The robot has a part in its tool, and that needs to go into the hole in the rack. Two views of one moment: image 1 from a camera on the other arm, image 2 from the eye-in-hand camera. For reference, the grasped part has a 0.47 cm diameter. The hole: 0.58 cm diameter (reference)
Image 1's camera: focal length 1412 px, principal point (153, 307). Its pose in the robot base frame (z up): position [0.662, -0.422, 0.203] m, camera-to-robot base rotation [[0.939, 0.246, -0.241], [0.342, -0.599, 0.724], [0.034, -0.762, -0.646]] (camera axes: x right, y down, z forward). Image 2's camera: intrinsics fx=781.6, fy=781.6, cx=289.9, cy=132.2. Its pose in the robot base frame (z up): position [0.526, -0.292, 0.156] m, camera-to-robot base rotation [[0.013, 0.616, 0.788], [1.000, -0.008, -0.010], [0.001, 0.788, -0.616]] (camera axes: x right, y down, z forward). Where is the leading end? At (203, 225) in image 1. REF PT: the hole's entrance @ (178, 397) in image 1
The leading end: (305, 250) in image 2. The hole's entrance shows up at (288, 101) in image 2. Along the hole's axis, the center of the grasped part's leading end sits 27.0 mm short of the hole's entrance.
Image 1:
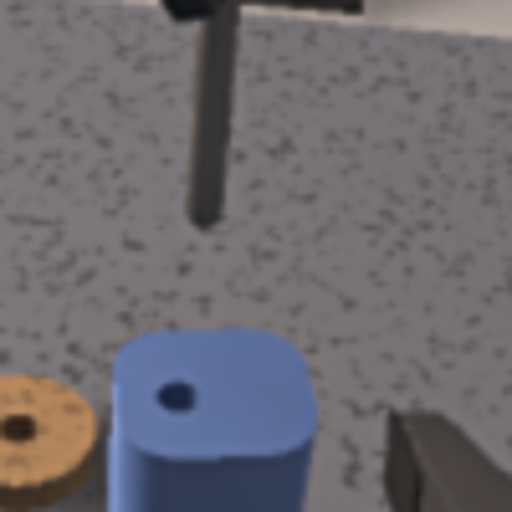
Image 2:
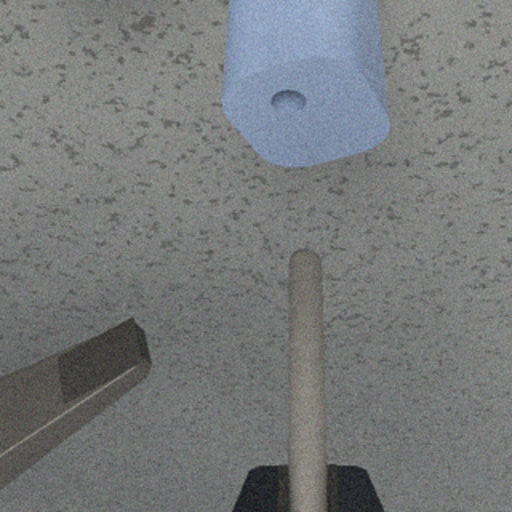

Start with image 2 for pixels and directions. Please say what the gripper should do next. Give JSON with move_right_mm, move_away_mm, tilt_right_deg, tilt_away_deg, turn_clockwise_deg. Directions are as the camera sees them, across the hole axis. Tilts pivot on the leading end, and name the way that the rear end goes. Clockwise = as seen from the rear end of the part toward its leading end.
{"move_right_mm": -2.4, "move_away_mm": -1.0, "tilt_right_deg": 0, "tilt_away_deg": 0, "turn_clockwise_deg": 0}
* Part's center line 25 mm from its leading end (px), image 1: (216, 42)
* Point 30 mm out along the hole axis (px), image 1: (189, 214)
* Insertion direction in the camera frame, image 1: [-0.03, 0.76, 0.65]
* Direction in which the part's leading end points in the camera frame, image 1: [-0.04, 0.76, 0.65]
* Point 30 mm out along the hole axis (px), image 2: (288, 266)
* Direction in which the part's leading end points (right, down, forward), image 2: [0.00, -0.79, 0.61]
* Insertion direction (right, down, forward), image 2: [0.00, -0.79, 0.62]
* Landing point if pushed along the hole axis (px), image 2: (303, 105)
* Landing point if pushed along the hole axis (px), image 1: (191, 387)
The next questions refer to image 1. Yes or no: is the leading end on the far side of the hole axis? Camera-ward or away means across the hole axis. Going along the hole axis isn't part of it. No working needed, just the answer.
Yes
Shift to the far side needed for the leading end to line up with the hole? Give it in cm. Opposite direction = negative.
-0.2
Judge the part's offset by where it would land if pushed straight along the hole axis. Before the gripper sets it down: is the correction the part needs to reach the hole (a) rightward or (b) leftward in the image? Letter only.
b
